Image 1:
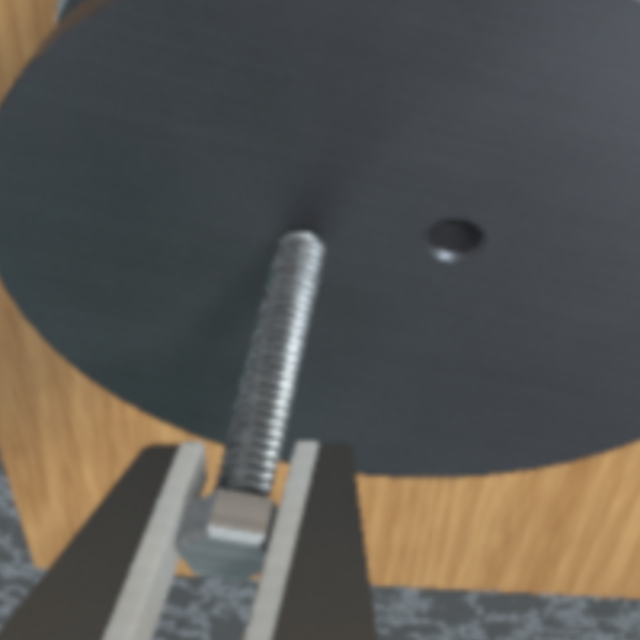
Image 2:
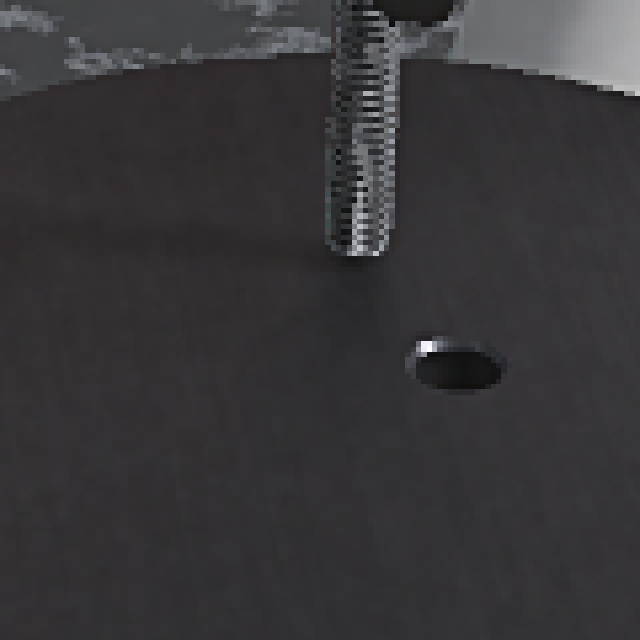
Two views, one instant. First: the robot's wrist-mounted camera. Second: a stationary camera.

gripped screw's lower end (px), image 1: (301, 246)
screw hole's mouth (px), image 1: (454, 239)
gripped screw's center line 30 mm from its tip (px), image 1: (243, 488)
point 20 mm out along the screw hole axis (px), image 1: (443, 386)
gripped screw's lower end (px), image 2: (356, 243)
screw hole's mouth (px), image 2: (457, 364)
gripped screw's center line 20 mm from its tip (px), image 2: (366, 40)
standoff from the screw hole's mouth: 2 mm
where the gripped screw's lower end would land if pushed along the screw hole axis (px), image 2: (356, 258)
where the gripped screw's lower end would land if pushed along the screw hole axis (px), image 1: (304, 236)

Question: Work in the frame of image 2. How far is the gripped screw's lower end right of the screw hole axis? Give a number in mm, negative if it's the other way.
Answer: -9

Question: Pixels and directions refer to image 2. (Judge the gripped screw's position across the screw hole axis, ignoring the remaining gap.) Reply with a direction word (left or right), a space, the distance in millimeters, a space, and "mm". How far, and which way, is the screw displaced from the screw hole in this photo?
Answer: left 9 mm

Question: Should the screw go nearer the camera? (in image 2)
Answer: Yes

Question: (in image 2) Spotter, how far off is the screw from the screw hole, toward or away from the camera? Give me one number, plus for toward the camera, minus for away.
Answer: -17 mm

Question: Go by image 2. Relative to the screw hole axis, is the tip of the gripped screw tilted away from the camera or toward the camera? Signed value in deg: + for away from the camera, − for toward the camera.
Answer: -1

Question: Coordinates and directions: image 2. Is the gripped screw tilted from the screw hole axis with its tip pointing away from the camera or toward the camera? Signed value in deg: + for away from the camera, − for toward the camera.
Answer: -1

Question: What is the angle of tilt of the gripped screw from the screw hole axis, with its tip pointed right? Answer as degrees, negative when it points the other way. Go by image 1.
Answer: 1

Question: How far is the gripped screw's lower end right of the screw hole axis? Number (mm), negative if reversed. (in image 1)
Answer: -19

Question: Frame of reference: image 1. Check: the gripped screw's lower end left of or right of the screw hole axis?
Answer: left
